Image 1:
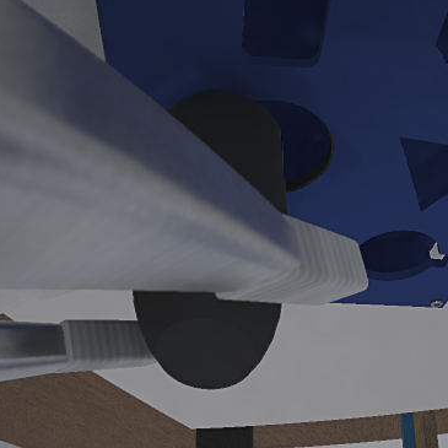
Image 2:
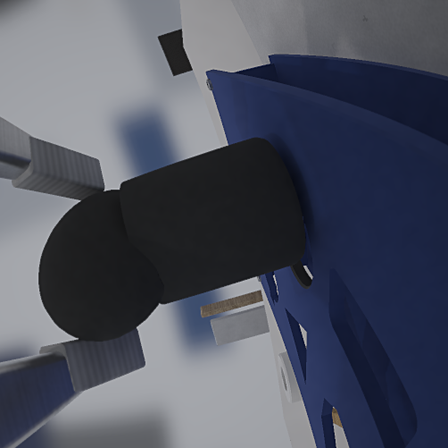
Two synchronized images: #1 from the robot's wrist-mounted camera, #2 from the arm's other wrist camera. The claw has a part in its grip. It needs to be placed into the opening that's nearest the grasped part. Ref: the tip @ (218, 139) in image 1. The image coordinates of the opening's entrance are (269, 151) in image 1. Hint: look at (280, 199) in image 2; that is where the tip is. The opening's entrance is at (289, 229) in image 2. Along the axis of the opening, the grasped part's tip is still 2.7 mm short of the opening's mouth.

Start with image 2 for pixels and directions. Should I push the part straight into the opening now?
Not yet. Move the part 7.6 mm toward the bottom of the picture and 11.3 mm to the far side. Then slide it straight in.
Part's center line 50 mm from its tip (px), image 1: (207, 332)
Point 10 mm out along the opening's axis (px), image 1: (269, 179)
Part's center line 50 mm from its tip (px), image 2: (79, 265)
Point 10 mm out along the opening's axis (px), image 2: (253, 239)
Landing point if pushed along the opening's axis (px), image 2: (290, 195)
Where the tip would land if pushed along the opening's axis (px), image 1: (219, 132)

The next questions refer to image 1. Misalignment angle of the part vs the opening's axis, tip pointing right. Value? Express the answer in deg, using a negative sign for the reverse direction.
-0.9

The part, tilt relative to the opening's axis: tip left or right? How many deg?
Left, 0.9 deg
